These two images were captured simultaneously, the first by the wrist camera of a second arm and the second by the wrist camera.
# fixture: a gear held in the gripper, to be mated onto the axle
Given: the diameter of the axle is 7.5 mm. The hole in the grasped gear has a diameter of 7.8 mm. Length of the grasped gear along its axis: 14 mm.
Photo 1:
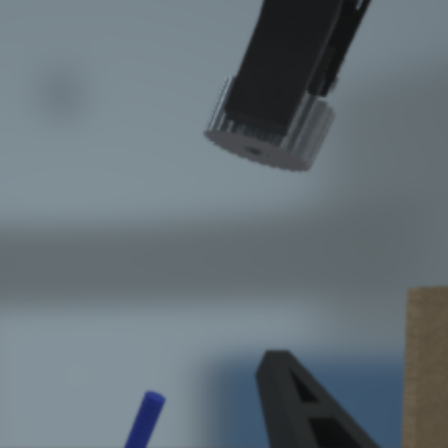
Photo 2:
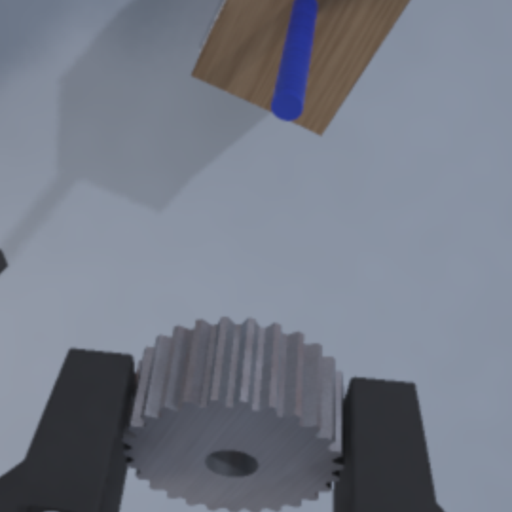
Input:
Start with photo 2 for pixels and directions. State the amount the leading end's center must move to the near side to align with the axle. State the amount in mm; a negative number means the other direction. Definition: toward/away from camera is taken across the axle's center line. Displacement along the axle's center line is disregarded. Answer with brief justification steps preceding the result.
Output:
Photo 2: leading end at (239, 385), axle at (286, 107)
Photo 1: leading end at (255, 151), axle at (155, 396)
Let g be the gap along the axis, d the offset away from photo 2's camera, and s the offset to the right in photo 2
s ≈ 0.9 mm
In photo 2 it looks 42.6 mm out along the axis: 0.52 g + 0.85 d = 42.6
In photo 1 it looks 76.5 mm out along the axis: 0.94 g - 0.06 d + 0.34 s = 76.5
Solving: g = 81.1 mm, d = 0.5 mm
Answer: 0.5

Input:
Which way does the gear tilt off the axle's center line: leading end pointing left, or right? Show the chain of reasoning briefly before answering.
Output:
Leading end at (239, 385)
10 mm back along its center line: (234, 440)
If it were straight, that would be at (229, 439)
The difference has a component of 4.7 px right
At about 6.81 px/mm, that's 4.7 / 6.81 = 0.7 mm
Its tail end leans asin(0.7 / 10) = 4° that way, so its leading end points left
Answer: Left
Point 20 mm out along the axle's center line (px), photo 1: (176, 343)
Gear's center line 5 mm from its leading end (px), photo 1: (263, 133)
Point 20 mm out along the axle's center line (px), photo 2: (278, 155)
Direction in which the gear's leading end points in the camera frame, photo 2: [0.11, -0.77, 0.63]
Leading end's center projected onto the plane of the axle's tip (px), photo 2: (290, 110)
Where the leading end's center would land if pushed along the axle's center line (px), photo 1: (157, 396)

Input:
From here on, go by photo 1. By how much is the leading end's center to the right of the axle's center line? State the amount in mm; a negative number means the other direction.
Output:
0.7

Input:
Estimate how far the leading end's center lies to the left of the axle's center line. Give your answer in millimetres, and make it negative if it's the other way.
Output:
-0.7
